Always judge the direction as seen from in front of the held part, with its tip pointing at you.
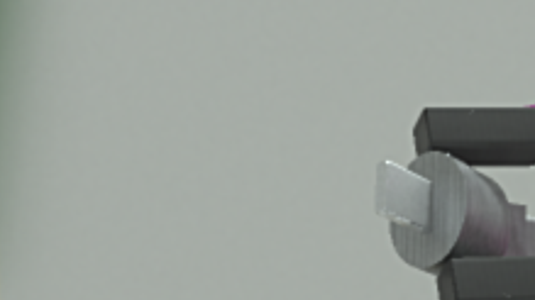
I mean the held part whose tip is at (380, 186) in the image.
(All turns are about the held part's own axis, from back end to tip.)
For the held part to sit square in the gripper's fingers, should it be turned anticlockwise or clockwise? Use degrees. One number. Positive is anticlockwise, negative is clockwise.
+11
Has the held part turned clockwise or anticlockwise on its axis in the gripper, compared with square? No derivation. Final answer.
clockwise
